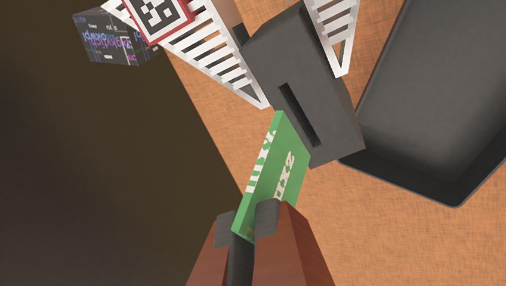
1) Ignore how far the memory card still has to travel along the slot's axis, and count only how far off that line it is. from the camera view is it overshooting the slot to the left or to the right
to the left
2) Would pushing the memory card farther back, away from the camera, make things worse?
No
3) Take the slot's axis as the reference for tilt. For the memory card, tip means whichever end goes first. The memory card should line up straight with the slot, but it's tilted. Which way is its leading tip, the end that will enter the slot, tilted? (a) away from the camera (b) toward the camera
b
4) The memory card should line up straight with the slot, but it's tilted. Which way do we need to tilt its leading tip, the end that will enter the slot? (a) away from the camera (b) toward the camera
a
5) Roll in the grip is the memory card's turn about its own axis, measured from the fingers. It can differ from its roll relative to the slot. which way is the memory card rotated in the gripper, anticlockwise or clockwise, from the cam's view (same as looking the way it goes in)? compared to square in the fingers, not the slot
clockwise
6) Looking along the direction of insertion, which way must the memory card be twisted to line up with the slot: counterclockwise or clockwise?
counterclockwise
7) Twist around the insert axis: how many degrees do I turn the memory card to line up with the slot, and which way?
14°, counterclockwise
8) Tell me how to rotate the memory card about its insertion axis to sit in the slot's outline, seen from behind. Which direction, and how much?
Counterclockwise, 14 degrees
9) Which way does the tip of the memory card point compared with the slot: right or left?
Right
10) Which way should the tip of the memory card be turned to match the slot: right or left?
Left
